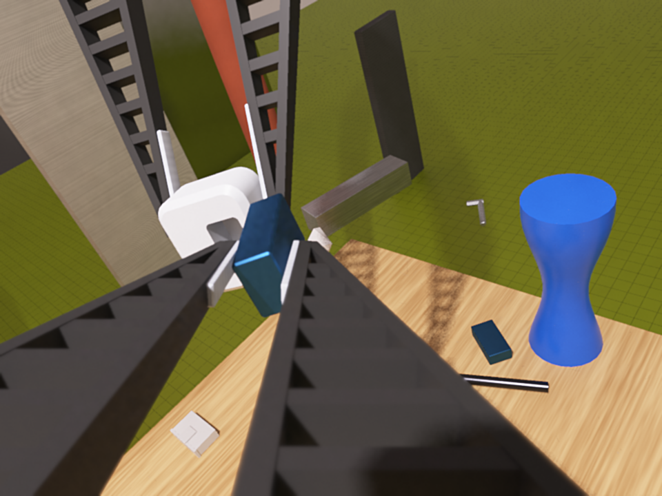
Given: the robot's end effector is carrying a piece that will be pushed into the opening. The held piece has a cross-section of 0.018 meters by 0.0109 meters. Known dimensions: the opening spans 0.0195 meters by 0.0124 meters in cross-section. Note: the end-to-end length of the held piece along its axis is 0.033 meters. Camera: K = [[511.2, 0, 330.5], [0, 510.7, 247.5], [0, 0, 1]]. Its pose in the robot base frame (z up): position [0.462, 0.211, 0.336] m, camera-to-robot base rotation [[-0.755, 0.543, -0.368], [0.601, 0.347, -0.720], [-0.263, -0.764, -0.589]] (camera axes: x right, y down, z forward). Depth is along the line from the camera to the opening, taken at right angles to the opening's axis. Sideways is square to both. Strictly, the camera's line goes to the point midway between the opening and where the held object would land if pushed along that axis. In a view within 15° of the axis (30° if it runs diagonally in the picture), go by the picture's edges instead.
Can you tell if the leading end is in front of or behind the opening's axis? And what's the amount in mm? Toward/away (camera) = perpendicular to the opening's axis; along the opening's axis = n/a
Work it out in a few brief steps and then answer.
Leading end at (277, 222), opening at (233, 246)
Gap along the axis ≈ 1.7 mm
Pushed straight in, it lands at (279, 219)
Its miss has a component of 47.1 px toward the viewer
Scale that way ≈ 2.56 px/mm
Offset = 47.1 / 2.56 = 18.4 mm
Answer: in front, 18.4 mm
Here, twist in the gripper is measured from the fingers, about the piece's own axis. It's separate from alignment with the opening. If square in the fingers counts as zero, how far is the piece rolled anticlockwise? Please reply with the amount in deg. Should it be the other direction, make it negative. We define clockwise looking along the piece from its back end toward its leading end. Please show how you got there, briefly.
Across its leading end, its midline runs from (263, 227) to (292, 216)
Square in the fingers, that would run from (261, 222) to (294, 222)
So it's rolled about 22° anticlockwise
Answer: 22
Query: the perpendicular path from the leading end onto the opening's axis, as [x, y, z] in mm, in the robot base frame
[12.9, -13.1, -7.3]
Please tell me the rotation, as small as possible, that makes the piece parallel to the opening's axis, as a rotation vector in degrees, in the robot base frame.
[3, -1, -12]
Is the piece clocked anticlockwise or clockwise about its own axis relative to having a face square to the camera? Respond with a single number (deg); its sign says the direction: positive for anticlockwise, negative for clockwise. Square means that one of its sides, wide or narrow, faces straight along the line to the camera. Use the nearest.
34
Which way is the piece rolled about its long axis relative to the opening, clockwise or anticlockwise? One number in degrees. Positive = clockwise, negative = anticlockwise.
0
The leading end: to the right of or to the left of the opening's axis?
right
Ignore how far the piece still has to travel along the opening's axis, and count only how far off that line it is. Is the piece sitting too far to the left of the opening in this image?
No
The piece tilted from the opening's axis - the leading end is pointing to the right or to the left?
left
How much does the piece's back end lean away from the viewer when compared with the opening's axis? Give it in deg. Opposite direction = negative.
-7
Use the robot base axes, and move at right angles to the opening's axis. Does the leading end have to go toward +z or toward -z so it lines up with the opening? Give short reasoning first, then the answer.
Move to the right ≈ -7.3 mm, along [-0.37, 0.59, -0.72]
Move away from the viewer ≈ 18.4 mm, along [0.55, -0.48, -0.68]
z: -7.3 × -0.72 + 18.4 × -0.68 = -7.3 mm
Answer: -z
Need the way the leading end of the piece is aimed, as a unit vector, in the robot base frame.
[-0.60, -0.80, -0.10]
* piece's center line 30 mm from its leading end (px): (267, 279)
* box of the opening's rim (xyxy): [203, 215, 263, 274]
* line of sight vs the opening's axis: 39°
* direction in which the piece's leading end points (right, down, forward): [0.00, -0.53, 0.85]
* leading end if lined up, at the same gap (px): (231, 248)
